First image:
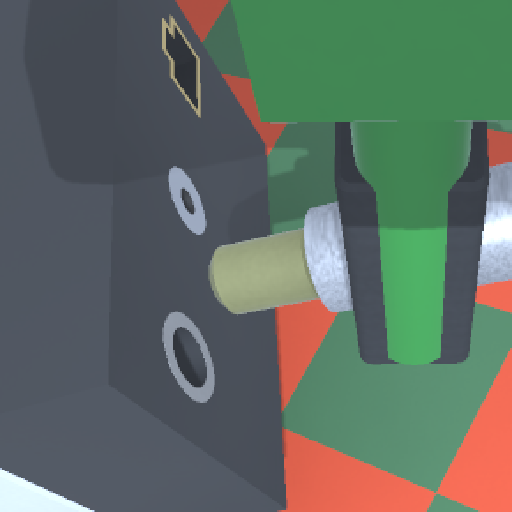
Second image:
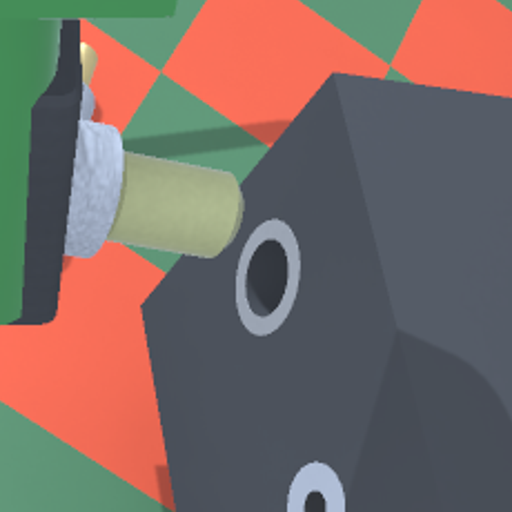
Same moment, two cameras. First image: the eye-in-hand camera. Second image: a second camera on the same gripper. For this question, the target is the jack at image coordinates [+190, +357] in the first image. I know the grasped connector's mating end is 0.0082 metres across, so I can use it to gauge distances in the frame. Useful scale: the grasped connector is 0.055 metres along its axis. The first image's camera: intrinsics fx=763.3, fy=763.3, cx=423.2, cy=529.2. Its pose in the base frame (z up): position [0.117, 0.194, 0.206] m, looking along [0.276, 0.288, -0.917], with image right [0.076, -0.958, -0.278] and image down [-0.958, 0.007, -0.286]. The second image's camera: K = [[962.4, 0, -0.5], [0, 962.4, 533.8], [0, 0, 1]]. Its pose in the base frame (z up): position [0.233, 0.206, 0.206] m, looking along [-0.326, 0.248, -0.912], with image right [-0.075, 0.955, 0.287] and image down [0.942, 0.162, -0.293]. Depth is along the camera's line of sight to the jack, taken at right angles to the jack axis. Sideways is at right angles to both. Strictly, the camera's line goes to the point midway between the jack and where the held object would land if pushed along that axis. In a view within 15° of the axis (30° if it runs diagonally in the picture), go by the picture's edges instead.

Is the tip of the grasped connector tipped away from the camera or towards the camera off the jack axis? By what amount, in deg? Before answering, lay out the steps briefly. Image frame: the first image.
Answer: If it were straight, the grasped connector would be seen about 67° from end-on
It's seen about 63° from end-on
Its tail end leans 67 - 63 = 4° towards the camera, so its tip points away from the camera
=> away, 4°
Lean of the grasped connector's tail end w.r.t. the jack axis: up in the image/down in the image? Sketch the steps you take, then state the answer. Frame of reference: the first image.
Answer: Tip at (221, 282)
30 mm back along its center line: (454, 234)
If it were straight, that would be at (453, 213)
The difference has a component of 21.5 px down in the image
At about 9.29 px/mm, that's 21.5 / 9.29 = 2.3 mm
Its tail end leans asin(2.3 / 30) = 4° that way, so its tip points up in the image
=> down
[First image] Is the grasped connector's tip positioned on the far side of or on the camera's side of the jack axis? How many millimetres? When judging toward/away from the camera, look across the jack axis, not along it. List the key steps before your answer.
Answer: The first image: tip at (221, 282), jack at (190, 357)
The second image: tip at (228, 217), jack at (266, 278)
Let g be the gap along the axis, d the offset away from the first image's camera, and s the offset downward in the first image
s ≈ -7.9 mm
In the first image it looks 6.6 mm out along the axis: 0.9 g + 0.45 d + 0.02 s = 6.6
In the second image it looks -5.6 mm across the axis (down is positive): 0.95 d - 0.31 s = -5.6
Solving: g = 11.7 mm, d = -8.5 mm
=> camera's side, 8.5 mm
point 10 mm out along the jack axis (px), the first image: (253, 339)
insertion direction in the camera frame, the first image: [-0.95, 0.19, 0.23]
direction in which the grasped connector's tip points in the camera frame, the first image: [-0.96, 0.10, 0.26]
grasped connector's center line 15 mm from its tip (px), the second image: (87, 191)
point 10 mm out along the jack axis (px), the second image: (188, 273)
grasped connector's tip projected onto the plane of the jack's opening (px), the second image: (328, 226)
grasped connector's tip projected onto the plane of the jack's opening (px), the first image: (139, 307)
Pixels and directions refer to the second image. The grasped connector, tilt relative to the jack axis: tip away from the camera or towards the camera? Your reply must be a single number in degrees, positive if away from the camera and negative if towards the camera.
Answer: -3
